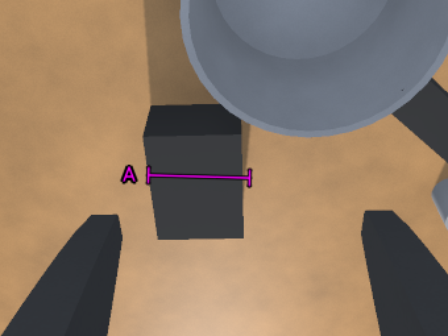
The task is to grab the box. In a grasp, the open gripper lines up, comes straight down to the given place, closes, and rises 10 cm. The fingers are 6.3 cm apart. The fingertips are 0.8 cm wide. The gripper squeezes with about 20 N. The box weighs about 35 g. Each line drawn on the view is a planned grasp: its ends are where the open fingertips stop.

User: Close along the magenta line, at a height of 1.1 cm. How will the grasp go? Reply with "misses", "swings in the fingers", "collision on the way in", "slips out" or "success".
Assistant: success
